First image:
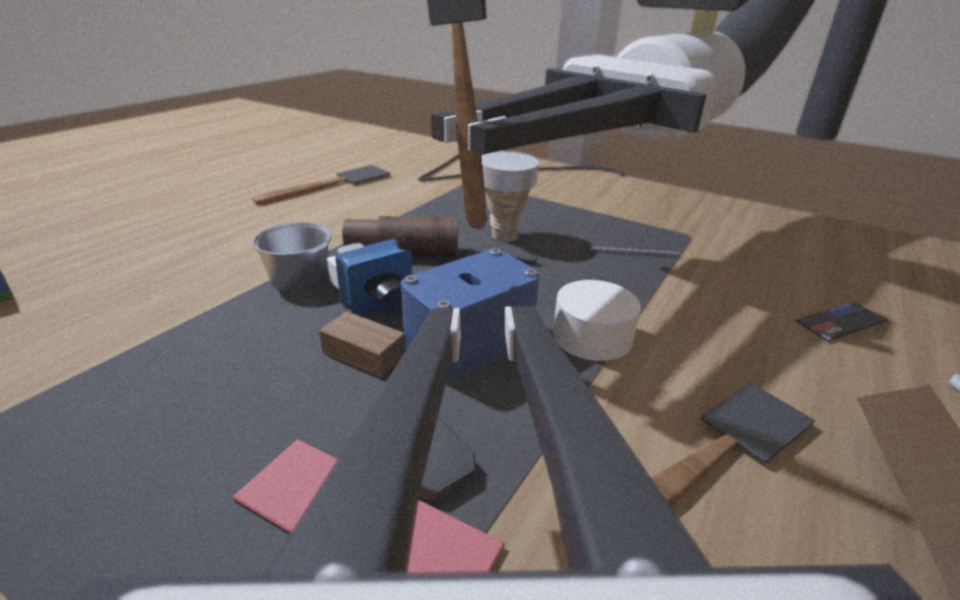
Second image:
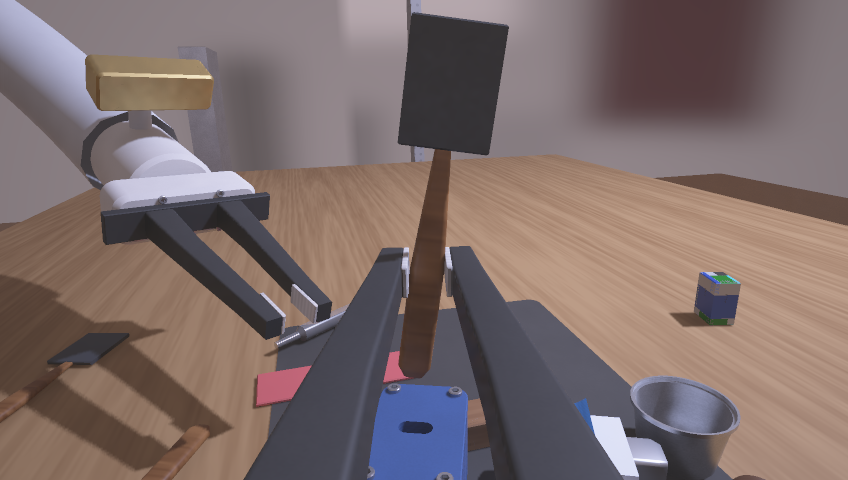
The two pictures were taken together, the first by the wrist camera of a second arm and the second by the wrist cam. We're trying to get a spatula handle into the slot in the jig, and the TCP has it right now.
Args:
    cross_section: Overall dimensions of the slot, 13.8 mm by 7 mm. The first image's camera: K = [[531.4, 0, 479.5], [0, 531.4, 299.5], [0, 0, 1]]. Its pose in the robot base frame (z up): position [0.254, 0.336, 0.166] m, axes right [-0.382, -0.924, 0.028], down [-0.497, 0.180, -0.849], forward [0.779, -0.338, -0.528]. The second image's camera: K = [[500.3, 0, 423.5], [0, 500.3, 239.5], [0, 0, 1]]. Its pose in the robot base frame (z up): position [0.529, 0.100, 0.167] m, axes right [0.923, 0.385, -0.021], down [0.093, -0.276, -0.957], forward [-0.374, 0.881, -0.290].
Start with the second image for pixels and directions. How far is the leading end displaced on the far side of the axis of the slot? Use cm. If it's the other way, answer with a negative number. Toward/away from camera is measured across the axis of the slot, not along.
-0.39
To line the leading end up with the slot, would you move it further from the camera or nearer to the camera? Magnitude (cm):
further, 0.39 cm
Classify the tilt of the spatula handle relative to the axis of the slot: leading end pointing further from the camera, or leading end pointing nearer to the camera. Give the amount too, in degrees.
nearer, 1.0°
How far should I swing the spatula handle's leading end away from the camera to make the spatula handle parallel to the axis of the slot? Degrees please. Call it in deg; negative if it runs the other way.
1.0
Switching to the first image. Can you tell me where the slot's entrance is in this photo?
(470, 279)
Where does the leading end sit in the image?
(477, 227)
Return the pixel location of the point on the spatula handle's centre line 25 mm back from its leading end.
(472, 173)
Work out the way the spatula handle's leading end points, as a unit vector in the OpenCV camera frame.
[0.09, 0.89, 0.45]
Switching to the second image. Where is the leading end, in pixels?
(413, 375)
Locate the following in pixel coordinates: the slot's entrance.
(415, 427)
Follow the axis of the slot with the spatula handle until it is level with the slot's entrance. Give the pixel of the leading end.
(414, 433)
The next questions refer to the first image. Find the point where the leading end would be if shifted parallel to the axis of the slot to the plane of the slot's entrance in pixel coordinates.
(475, 276)
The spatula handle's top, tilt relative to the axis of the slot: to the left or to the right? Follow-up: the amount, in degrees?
left, 6.8°
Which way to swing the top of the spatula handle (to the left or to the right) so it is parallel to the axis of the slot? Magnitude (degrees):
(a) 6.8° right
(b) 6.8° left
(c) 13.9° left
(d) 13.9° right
a
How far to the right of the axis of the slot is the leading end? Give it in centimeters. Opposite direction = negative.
0.28
